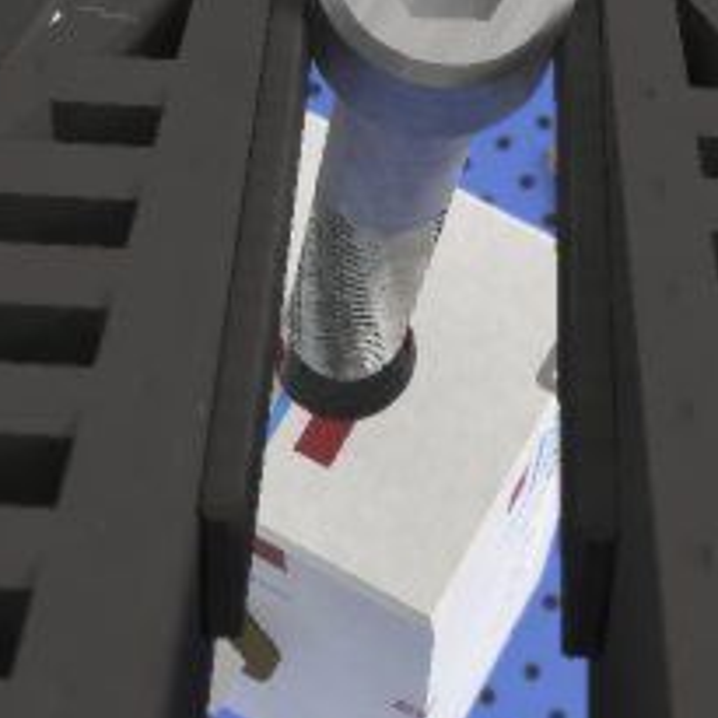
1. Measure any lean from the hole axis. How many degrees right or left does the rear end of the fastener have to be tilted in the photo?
6° left.

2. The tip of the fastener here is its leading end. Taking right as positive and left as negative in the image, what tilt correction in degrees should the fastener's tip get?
6°

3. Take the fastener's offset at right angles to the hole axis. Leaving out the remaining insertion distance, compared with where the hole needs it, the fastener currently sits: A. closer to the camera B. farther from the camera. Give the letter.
B

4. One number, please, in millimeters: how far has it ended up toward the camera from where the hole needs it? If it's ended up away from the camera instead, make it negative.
-1 mm

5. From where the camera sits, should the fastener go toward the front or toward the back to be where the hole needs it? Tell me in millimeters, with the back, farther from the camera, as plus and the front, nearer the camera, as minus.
-1 mm
